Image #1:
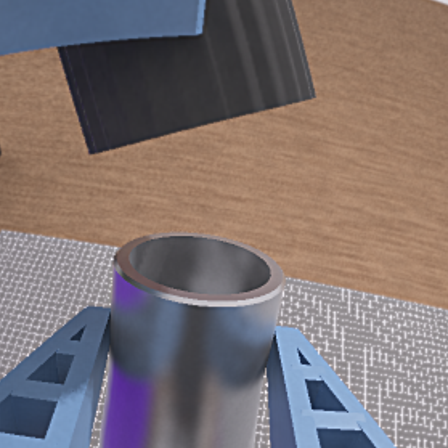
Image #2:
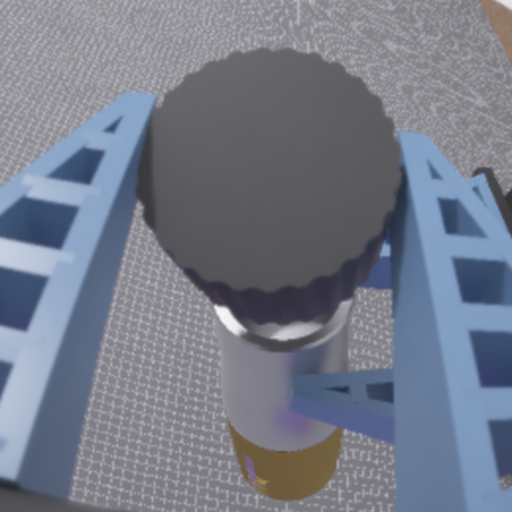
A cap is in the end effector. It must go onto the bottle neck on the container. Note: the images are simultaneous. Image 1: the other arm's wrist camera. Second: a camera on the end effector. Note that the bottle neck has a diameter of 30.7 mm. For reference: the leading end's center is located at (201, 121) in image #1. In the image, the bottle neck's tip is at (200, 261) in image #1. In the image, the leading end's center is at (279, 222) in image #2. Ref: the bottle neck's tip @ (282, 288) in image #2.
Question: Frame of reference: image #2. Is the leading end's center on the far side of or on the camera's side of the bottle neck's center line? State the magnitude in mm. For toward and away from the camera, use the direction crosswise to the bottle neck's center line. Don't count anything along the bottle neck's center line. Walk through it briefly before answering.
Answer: Image #2: leading end at (279, 222), bottle neck at (282, 288)
Image #1: leading end at (201, 121), bottle neck at (200, 261)
Let g be the gap along the axis, d the offset away from image #2's camera, and s the offset to the right in image #2
s ≈ -0.2 mm
In image #2 it looks 11.6 mm out along the axis: 0.57 g + 0.82 d = 11.6
In image #1 it looks 22.5 mm out along the axis: 0.92 g - 0.39 s = 22.5
Solving: g = 24.4 mm, d = -2.8 mm
Answer: camera's side, 2.8 mm

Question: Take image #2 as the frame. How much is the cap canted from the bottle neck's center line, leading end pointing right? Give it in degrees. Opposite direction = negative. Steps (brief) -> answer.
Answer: Leading end at (279, 222)
20 mm back along its center line: (269, 177)
If it were straight, that would be at (277, 136)
The difference has a component of 8.3 px left
At about 6.64 px/mm, that's 8.3 / 6.64 = 1.3 mm
Its rear end leans asin(1.3 / 20) = 4° that way, so its leading end points right
Answer: 4

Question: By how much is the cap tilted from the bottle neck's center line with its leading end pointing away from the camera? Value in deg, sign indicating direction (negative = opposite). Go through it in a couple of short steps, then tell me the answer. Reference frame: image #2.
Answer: Leading end at (279, 222)
20 mm back along its center line: (269, 177)
If it were straight, that would be at (277, 136)
The difference has a component of 33.5 px towards the camera
At about 4.49 px/mm, that's 33.5 / 4.49 = 7.5 mm
Its rear end leans asin(7.5 / 20) = 22° that way, so its leading end points away from the camera
Answer: 22

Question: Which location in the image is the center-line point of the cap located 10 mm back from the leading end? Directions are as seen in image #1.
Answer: (185, 63)

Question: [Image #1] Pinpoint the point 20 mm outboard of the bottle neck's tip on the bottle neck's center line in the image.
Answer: (215, 150)

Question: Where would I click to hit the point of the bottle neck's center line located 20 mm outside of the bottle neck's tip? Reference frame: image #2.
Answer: (281, 226)

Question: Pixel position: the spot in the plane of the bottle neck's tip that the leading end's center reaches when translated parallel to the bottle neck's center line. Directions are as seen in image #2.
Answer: (281, 298)

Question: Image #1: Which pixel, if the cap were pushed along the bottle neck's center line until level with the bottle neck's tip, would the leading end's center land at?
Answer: (185, 259)
